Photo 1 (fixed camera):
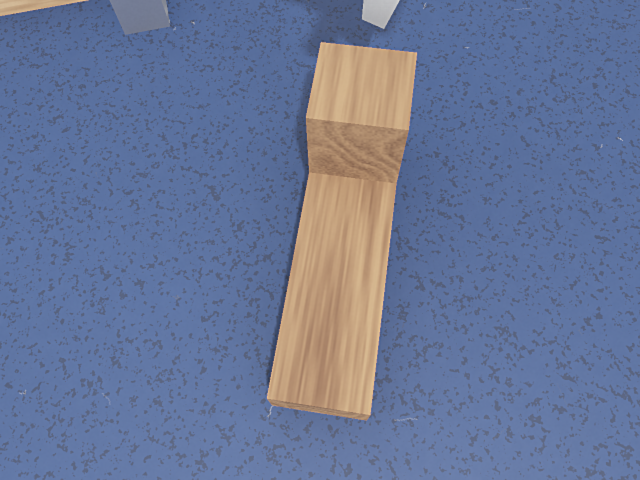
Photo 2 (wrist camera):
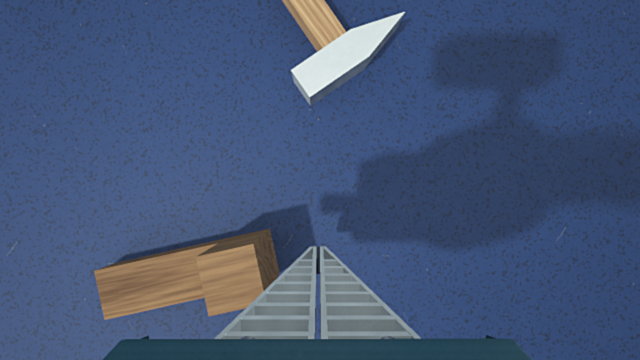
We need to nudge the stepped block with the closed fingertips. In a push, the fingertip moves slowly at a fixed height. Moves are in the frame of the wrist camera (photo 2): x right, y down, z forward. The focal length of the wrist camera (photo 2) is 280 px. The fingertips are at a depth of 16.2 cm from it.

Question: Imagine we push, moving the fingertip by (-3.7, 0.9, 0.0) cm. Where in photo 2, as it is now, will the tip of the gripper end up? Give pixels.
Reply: (254, 268)

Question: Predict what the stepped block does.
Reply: It slides along with almost no turn.

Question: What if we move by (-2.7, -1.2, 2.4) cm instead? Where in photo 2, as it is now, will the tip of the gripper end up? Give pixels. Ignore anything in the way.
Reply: (278, 225)
